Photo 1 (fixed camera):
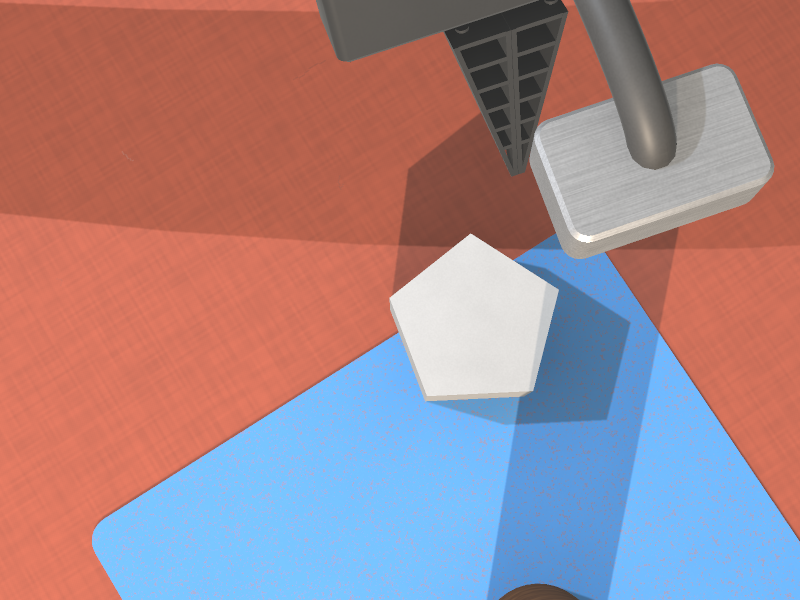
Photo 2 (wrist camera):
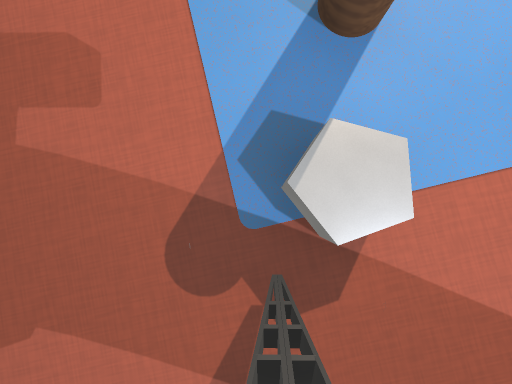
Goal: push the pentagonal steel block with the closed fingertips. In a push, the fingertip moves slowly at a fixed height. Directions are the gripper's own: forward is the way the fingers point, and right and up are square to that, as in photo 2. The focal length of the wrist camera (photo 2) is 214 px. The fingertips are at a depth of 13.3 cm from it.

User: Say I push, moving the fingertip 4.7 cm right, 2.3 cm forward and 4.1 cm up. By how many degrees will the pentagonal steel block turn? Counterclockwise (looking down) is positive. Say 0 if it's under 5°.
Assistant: 24
